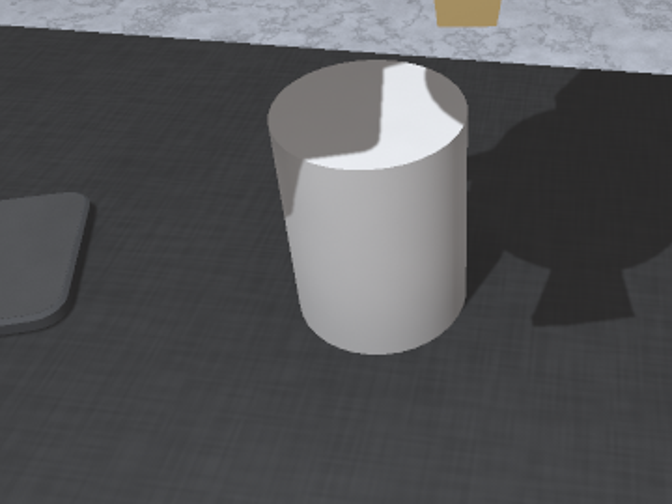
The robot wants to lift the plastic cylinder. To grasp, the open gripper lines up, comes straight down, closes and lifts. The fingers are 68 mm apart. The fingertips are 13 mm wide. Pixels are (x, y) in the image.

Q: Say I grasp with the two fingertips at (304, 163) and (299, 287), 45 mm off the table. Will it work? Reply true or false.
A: false
